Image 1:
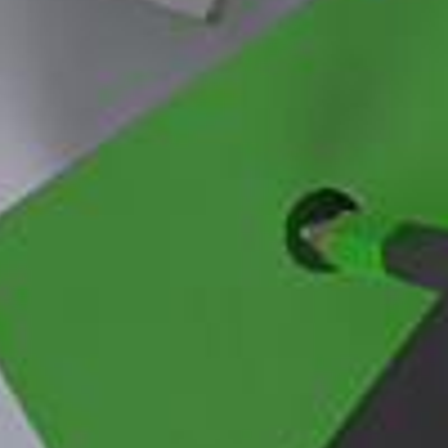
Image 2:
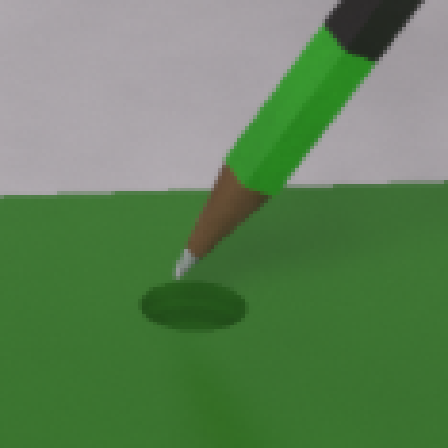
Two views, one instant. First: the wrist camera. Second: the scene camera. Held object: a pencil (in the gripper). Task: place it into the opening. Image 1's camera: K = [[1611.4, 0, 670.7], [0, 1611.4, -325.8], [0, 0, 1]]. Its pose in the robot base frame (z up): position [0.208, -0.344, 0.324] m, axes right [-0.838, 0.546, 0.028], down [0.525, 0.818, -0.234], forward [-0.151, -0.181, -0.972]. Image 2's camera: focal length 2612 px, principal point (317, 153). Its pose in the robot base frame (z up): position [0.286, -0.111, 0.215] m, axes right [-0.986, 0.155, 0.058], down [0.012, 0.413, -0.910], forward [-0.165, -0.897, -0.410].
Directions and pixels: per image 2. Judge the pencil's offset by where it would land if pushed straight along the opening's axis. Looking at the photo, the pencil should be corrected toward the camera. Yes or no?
Yes
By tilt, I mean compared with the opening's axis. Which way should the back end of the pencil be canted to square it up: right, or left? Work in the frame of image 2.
It should be canted left.
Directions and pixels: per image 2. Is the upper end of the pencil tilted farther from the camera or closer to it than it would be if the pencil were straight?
closer
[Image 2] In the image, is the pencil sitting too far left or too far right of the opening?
Left
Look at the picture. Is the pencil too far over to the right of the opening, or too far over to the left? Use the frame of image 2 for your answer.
left
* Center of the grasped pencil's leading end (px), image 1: (304, 230)
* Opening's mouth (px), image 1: (324, 230)
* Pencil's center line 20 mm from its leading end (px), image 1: (359, 242)
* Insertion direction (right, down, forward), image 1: [-0.03, 0.23, 0.97]
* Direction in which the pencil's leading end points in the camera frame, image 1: [-0.53, 0.21, 0.82]
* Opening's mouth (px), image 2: (193, 306)
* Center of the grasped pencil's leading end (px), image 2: (176, 275)
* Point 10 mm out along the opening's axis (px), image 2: (197, 218)
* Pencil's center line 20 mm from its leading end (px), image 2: (275, 143)
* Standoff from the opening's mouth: 3 mm
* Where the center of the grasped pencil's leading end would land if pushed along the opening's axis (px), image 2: (175, 300)
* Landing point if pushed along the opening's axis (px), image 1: (308, 228)
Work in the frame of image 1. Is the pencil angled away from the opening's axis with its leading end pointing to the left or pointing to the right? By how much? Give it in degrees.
Left, 30 degrees
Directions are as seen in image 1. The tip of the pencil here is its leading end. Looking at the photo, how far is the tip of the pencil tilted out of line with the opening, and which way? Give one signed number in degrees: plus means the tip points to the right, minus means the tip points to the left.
-30°
